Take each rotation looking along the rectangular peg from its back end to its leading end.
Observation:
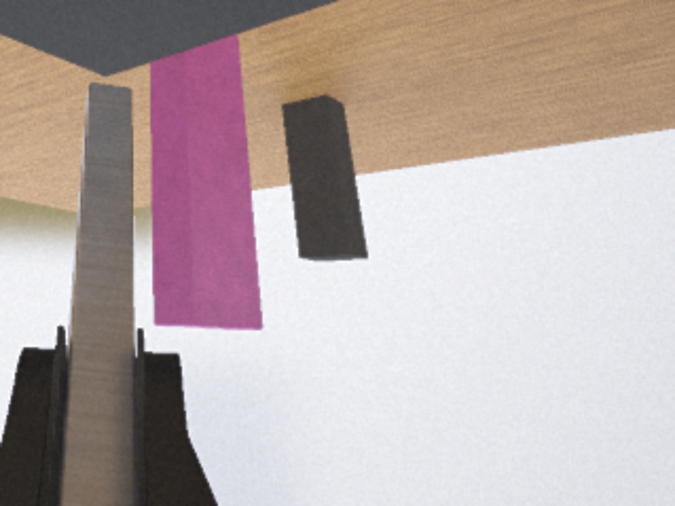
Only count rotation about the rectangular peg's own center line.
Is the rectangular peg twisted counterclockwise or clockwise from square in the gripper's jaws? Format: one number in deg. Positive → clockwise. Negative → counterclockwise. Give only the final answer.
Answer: 9.6

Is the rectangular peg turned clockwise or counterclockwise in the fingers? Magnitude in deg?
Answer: Clockwise, 9.6°
